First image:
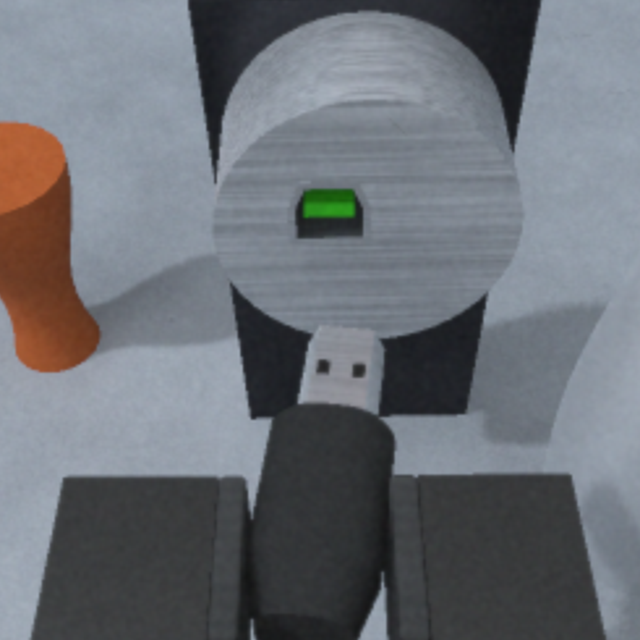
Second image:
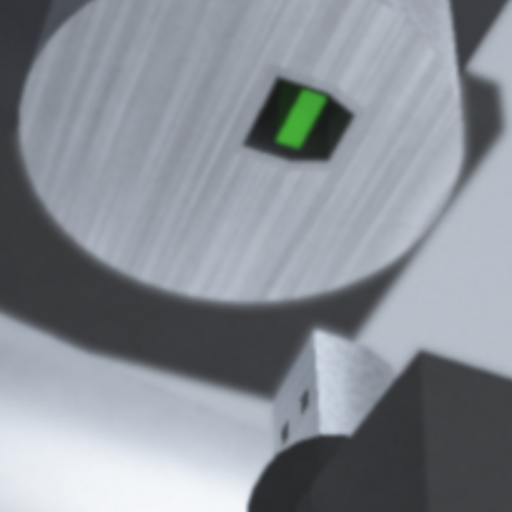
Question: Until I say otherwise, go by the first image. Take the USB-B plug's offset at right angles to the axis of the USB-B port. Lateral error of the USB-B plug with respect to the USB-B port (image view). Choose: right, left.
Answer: Right
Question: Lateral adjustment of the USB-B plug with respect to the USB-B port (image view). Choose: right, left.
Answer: Left
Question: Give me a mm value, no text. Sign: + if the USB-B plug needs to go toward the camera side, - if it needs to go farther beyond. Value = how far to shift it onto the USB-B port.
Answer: -4.3
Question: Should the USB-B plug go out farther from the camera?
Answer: Yes
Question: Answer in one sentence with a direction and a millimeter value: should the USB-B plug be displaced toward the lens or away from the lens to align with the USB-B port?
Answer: It should be displaced 4.3 mm away from the lens.
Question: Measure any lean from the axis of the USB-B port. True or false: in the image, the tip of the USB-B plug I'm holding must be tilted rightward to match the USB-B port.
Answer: False
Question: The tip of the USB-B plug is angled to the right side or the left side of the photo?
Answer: It is angled to the right side.
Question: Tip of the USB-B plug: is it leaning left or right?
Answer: Right.
